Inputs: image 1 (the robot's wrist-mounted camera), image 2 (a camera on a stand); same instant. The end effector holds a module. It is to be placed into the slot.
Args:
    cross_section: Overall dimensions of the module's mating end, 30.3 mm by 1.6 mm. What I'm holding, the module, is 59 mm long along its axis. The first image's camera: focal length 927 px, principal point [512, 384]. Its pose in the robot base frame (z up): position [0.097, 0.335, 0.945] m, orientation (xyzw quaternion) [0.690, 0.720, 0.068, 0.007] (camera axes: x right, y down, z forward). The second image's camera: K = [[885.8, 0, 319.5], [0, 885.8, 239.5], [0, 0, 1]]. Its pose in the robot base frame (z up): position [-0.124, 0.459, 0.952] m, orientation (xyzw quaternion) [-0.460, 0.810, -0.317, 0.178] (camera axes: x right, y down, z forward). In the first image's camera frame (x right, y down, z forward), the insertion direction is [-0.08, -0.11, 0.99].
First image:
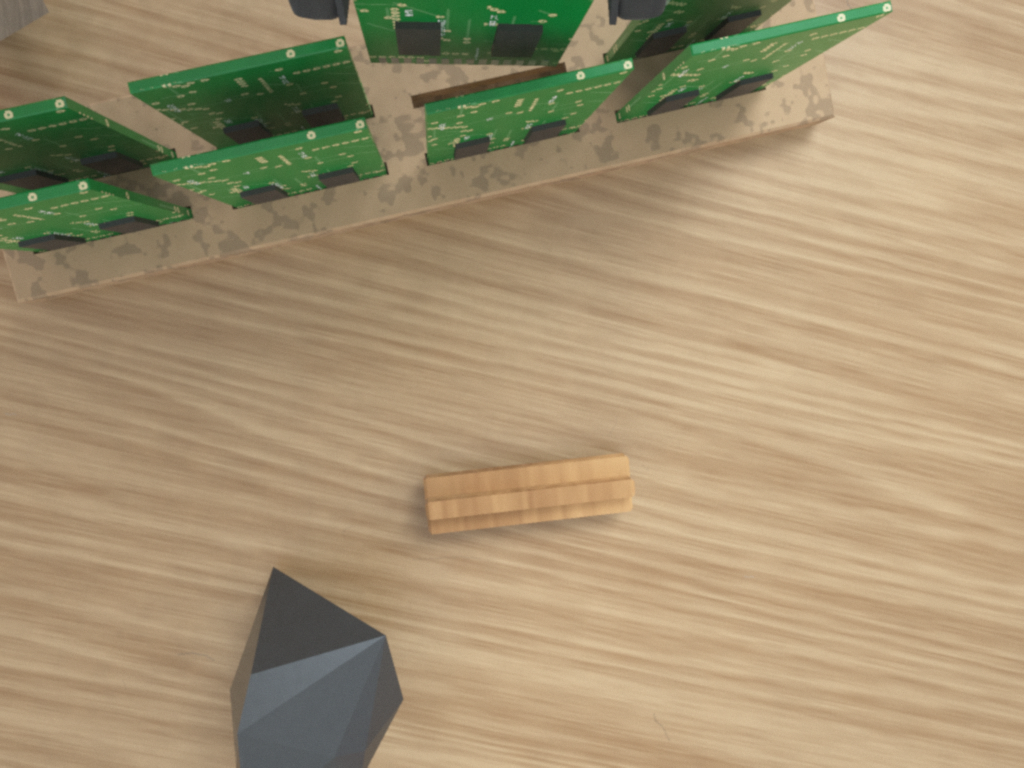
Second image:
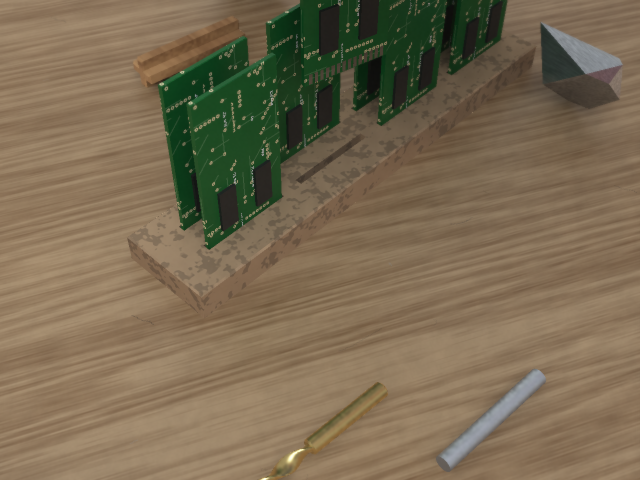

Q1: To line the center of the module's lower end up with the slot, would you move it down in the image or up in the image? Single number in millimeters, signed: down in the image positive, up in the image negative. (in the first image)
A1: -2.5

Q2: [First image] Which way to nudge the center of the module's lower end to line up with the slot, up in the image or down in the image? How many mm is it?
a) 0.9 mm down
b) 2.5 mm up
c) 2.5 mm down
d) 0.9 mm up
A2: b

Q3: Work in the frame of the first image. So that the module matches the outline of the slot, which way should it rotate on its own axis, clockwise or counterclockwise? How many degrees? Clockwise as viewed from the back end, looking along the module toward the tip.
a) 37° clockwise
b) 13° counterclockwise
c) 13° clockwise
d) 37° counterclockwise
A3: b

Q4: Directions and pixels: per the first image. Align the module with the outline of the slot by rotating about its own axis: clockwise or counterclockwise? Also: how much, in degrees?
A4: counterclockwise, 13°

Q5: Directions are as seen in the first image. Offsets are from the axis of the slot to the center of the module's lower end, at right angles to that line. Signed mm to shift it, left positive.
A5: -6.0 mm
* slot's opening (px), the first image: [489, 85]
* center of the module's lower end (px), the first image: [464, 59]
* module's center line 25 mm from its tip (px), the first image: [470, 16]
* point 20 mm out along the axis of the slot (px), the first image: [496, 61]
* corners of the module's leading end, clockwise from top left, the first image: [370, 53], [556, 56], [556, 66], [370, 63]
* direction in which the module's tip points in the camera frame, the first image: [-0.08, -0.11, 0.99]
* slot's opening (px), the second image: [331, 157]
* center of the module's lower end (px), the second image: [344, 69]
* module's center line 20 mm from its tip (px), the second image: [346, 12]
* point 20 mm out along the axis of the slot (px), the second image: [332, 109]
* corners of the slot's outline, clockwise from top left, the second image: [295, 180], [360, 133], [366, 136], [301, 183]
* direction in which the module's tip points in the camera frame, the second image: [0.00, 0.68, 0.74]
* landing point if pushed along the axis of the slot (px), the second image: [342, 147]
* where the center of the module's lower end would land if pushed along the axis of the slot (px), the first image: [459, 97]
